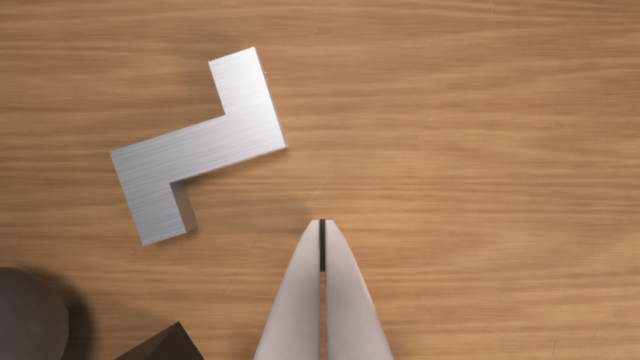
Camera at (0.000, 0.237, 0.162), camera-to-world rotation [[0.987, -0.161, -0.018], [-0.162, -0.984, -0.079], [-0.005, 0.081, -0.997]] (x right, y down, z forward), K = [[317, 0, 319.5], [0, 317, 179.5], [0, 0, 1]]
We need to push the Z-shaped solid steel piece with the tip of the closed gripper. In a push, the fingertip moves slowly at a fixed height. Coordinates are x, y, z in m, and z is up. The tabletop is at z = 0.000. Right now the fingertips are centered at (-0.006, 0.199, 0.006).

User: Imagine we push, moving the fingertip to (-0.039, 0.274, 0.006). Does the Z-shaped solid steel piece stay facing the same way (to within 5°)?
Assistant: No
